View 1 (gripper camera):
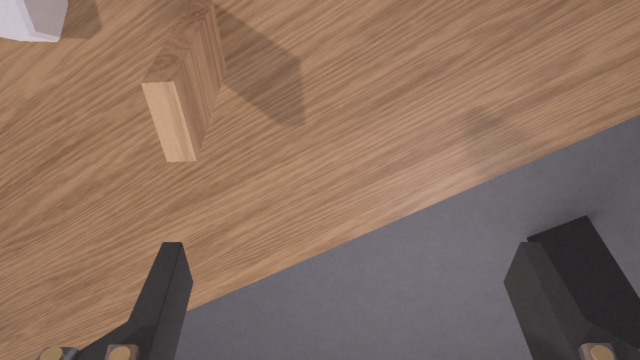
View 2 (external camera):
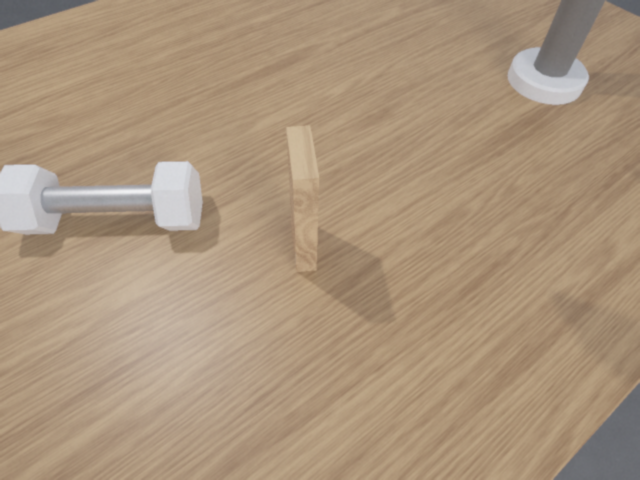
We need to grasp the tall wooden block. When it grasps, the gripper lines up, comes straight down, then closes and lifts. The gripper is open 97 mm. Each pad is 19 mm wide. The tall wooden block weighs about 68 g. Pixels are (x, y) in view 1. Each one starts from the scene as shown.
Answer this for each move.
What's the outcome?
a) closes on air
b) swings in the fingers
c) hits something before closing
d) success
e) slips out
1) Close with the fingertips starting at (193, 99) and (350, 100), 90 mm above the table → c
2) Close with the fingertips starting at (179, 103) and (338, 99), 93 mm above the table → c
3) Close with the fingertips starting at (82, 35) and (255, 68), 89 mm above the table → d
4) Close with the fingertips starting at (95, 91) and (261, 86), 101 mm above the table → d
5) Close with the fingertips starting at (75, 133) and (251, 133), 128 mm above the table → a
